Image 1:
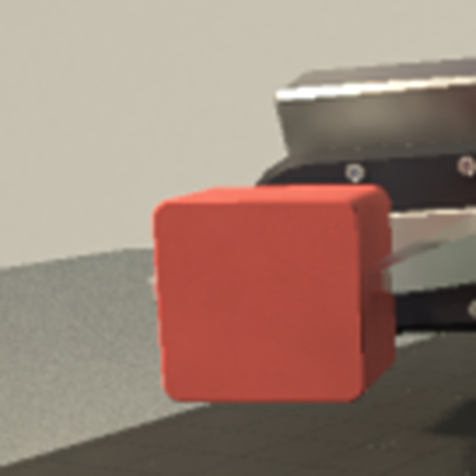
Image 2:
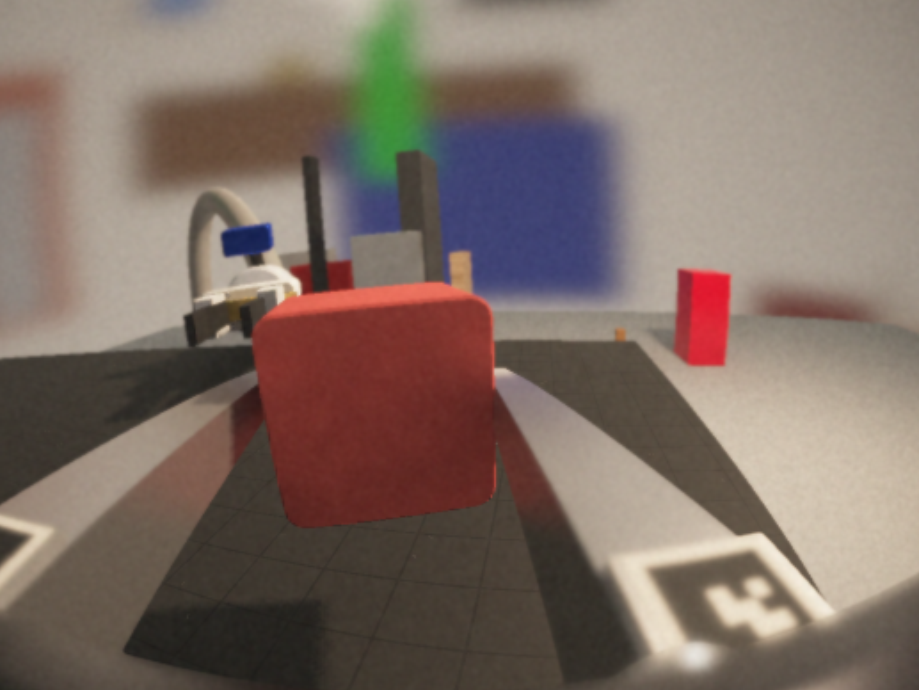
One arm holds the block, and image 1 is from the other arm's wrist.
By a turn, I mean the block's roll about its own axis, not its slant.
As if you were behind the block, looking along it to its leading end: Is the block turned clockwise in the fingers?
no
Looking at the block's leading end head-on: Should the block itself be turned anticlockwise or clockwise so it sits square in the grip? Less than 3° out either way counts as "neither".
anticlockwise
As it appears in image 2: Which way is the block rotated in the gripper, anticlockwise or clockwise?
anticlockwise
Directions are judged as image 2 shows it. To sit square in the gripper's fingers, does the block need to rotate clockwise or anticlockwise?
clockwise
